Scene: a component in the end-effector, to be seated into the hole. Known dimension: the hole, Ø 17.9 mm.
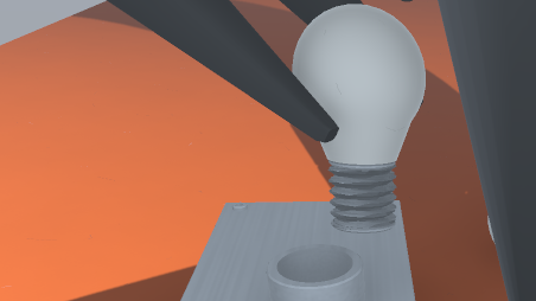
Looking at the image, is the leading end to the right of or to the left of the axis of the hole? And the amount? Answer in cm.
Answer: 1.25 cm right
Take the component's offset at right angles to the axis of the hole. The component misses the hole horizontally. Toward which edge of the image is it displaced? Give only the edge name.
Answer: right
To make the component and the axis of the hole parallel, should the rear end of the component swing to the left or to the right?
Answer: left
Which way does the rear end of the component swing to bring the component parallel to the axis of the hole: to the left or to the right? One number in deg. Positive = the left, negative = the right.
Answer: 2
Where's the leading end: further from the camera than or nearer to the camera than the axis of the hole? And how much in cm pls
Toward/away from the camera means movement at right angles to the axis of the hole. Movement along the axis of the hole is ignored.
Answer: 1.26 cm further
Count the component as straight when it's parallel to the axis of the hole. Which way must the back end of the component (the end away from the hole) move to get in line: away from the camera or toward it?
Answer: Toward it
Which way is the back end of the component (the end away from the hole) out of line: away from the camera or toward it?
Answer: Away from the camera
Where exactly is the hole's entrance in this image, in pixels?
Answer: (315, 264)
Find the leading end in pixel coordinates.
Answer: (363, 225)
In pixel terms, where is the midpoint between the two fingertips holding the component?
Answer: (378, 119)
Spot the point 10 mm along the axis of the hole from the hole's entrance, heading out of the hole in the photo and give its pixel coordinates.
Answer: (311, 226)
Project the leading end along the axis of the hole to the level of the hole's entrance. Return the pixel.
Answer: (364, 239)
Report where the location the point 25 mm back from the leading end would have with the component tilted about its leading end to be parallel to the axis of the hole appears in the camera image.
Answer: (359, 128)
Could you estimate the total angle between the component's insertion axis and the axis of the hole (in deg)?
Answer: 9
